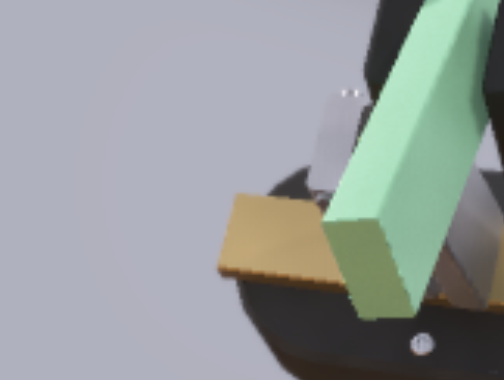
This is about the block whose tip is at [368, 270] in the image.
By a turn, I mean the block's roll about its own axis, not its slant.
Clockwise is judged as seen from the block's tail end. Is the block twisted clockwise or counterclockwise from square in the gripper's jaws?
clockwise
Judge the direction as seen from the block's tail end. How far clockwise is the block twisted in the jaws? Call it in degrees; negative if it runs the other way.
13.4
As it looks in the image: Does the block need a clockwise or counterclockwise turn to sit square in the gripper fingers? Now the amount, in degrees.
clockwise, 13.4 degrees
